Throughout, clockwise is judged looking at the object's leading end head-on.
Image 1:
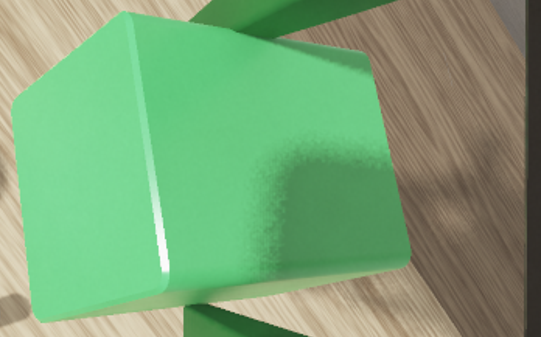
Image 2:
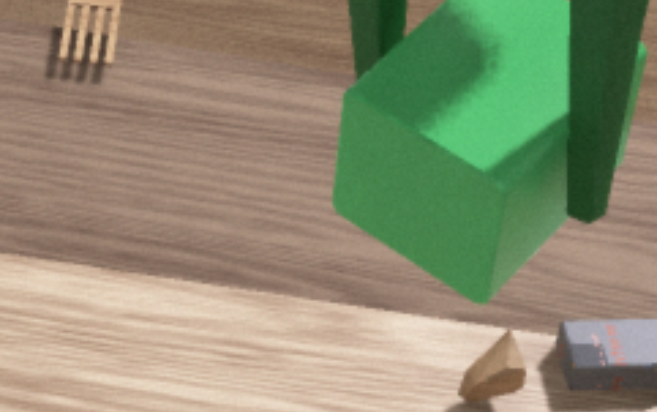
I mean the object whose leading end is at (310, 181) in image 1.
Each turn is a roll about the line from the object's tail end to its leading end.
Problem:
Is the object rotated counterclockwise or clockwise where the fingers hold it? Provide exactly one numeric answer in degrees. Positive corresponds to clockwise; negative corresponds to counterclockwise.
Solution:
15
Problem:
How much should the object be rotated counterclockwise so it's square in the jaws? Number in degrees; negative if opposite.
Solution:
15
